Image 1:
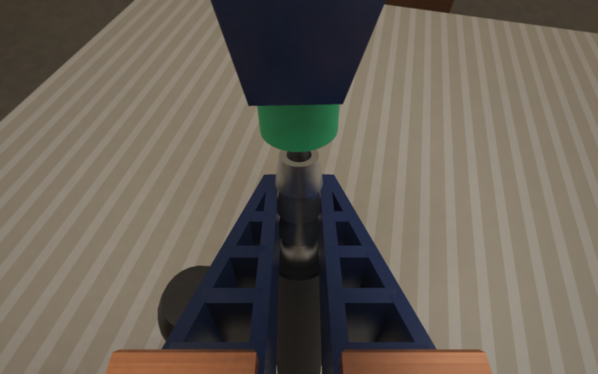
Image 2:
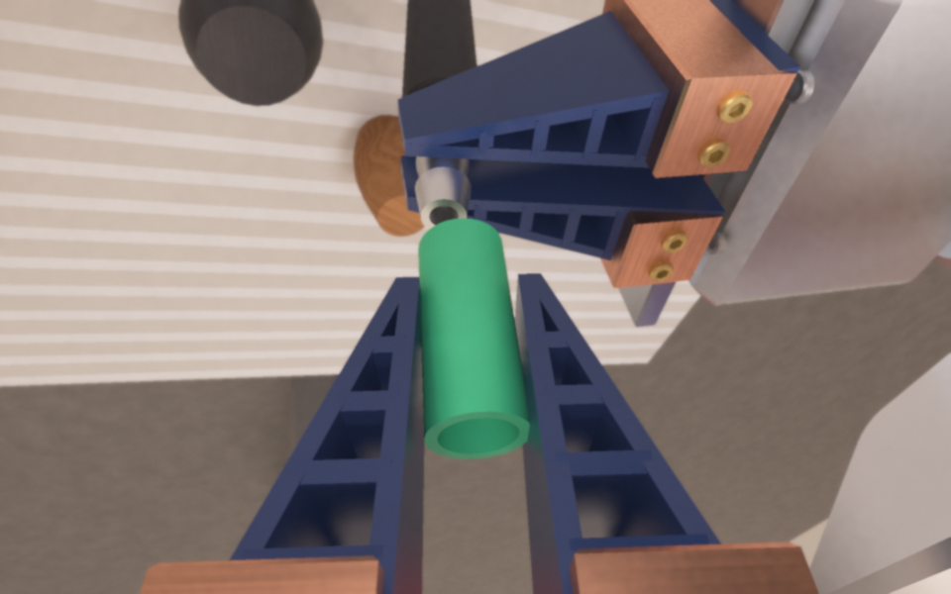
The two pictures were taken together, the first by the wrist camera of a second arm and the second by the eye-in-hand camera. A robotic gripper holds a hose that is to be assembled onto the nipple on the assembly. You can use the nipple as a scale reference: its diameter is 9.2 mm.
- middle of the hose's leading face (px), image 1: (299, 129)
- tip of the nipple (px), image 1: (299, 154)
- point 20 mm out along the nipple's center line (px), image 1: (299, 42)
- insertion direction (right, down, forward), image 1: [0.00, 0.75, 0.66]
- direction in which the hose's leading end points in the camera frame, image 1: [0.02, 0.72, 0.69]
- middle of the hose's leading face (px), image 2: (460, 247)
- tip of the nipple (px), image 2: (443, 216)
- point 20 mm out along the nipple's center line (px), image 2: (446, 317)
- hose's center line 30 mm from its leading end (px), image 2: (478, 433)
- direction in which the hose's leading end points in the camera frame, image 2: [-0.09, -0.78, 0.62]
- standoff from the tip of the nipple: 6.9 mm
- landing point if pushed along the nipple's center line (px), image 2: (459, 216)
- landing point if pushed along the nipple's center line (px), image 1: (299, 162)
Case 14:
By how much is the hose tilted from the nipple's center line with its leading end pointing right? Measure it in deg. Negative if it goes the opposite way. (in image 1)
1
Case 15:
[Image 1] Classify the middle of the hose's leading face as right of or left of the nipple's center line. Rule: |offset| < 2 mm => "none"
none
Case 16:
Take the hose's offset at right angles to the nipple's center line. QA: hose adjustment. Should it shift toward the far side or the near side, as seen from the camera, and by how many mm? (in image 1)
Far side, 2.4 mm
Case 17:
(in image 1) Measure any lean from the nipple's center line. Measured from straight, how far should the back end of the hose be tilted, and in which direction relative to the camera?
2°, away from the camera
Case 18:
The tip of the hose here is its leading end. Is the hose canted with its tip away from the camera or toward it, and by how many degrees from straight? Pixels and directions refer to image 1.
Tip away from the camera, 2°
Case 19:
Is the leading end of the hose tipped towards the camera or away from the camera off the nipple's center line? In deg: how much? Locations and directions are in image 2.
towards, 1°
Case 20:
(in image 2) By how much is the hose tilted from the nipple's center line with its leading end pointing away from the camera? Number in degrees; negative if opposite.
-1
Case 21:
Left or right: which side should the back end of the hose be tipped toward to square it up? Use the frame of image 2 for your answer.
Left
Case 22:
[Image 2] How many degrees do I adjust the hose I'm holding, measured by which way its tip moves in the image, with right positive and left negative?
2°
